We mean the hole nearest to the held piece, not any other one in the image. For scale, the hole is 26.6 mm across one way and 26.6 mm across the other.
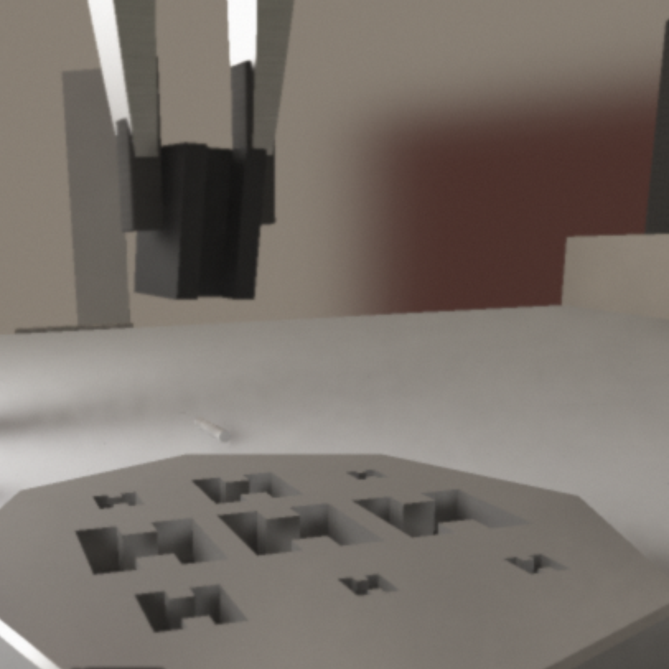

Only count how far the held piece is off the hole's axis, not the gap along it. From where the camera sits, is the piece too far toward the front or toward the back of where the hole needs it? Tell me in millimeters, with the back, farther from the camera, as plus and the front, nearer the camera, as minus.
+4 mm
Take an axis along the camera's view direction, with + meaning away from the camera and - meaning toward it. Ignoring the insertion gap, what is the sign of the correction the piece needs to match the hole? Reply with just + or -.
-
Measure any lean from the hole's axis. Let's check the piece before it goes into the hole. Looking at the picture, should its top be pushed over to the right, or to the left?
Left
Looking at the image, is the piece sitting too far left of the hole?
No
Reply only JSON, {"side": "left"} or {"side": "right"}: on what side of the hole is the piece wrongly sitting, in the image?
{"side": "right"}
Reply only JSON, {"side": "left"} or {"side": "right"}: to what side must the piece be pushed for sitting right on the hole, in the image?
{"side": "left"}
